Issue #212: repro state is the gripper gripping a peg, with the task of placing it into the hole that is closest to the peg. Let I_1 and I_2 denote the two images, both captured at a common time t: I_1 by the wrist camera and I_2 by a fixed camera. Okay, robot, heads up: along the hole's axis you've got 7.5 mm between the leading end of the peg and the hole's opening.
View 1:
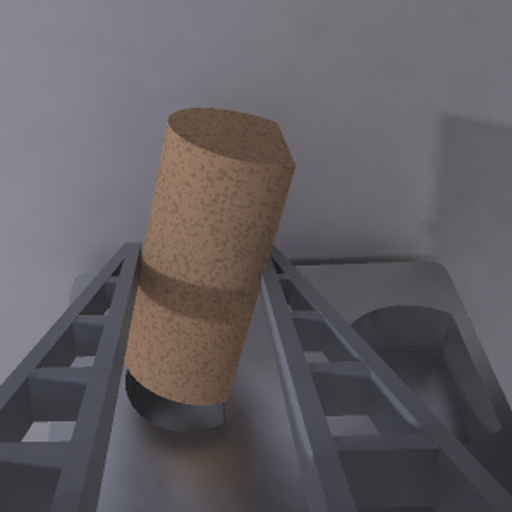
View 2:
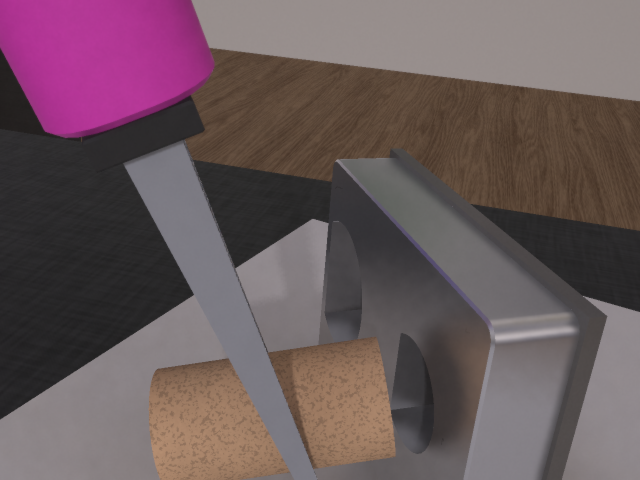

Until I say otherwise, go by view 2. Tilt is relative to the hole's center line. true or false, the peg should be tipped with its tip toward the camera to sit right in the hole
false
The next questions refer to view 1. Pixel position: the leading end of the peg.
x=187, y=360
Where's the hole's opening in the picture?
x=188, y=377
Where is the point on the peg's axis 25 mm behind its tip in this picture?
x=206, y=285
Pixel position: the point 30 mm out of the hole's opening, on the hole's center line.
x=185, y=303
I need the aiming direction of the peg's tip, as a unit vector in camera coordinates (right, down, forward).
[-0.20, 0.87, 0.46]
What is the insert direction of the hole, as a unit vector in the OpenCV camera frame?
[0.01, 0.76, 0.65]
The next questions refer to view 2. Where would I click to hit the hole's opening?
x=407, y=392
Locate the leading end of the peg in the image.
x=384, y=395
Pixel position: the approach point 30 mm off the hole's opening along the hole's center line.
x=313, y=404
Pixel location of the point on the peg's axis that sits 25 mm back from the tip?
x=303, y=407
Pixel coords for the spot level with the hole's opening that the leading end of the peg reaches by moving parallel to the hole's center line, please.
x=407, y=392
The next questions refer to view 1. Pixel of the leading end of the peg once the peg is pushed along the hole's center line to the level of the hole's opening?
x=188, y=377
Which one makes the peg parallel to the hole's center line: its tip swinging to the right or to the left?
Right
